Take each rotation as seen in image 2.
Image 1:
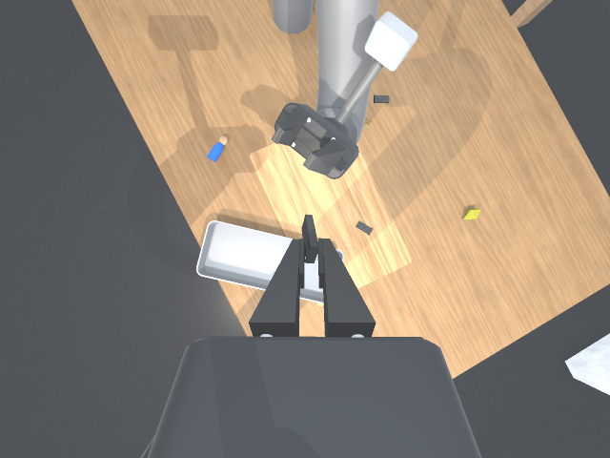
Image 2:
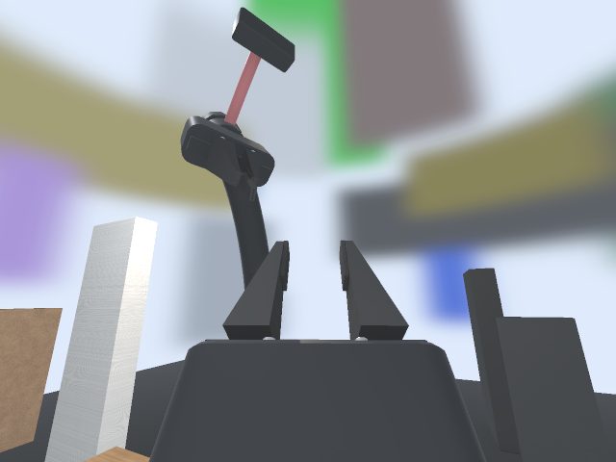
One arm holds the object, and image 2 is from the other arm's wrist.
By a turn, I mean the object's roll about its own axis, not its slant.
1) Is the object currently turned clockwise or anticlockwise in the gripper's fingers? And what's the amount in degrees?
13° anticlockwise
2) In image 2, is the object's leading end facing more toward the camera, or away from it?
toward
